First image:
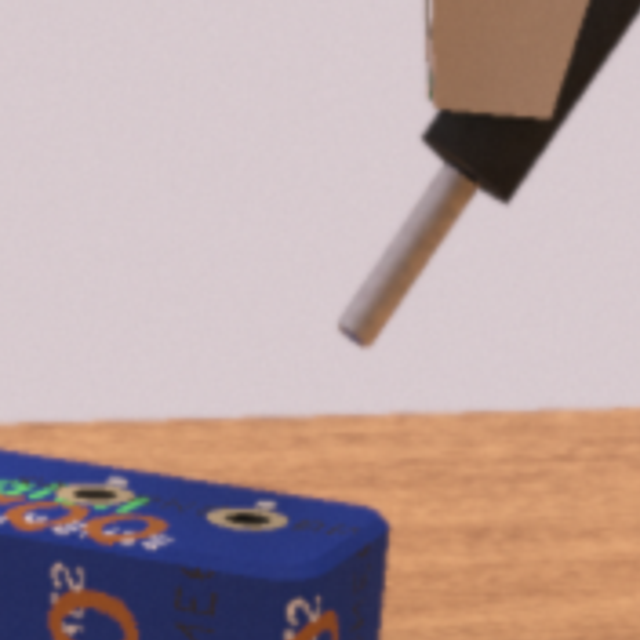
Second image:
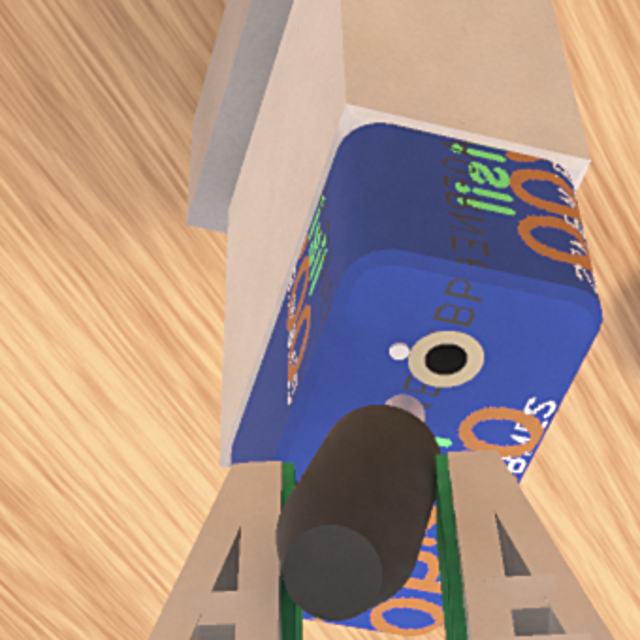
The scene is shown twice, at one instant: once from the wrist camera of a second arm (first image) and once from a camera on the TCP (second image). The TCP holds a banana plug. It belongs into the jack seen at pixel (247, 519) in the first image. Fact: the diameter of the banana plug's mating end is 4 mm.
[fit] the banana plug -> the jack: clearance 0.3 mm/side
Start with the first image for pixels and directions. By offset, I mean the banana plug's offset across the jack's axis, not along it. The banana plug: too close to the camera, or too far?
Too far
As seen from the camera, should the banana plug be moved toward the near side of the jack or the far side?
near
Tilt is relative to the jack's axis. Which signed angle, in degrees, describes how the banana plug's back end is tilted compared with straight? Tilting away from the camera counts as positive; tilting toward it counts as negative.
+9°
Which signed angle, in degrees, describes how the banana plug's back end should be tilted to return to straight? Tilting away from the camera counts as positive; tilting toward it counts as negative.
-9°
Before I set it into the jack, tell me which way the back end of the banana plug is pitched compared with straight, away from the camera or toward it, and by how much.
Away from the camera by 9°
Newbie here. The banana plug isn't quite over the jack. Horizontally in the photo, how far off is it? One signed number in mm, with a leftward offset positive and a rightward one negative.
-8.8 mm
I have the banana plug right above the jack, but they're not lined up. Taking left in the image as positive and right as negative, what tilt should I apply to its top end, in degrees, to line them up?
31°
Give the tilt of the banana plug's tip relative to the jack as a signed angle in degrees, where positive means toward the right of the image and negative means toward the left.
-31°
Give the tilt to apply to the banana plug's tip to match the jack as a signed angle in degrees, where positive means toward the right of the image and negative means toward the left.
+31°
